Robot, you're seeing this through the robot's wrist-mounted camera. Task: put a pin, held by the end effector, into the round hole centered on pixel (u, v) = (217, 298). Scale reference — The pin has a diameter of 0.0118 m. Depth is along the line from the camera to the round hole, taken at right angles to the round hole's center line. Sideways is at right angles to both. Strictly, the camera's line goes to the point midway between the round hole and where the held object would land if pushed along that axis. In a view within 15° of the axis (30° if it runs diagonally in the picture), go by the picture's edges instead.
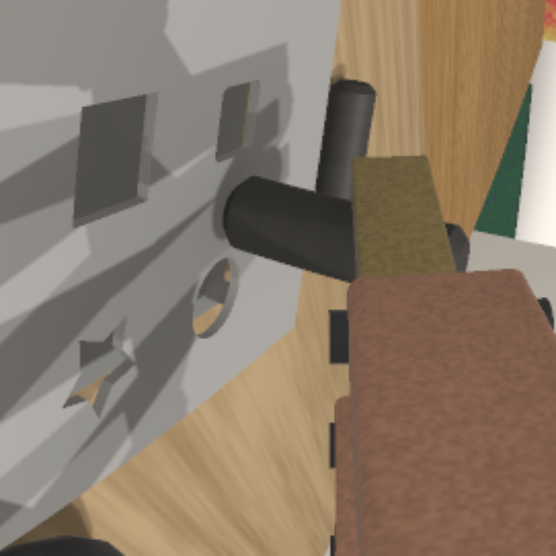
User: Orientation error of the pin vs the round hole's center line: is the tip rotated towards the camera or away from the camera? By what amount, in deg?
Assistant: Away, 1.4°

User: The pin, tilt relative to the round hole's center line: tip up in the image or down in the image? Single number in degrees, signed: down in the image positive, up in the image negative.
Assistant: 0.4

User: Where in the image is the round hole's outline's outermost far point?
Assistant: [234, 302]

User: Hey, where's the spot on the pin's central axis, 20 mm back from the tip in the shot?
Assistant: [356, 243]

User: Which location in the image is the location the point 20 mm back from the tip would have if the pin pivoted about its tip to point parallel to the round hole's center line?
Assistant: [357, 244]

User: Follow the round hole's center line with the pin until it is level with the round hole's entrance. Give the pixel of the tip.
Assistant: [228, 206]
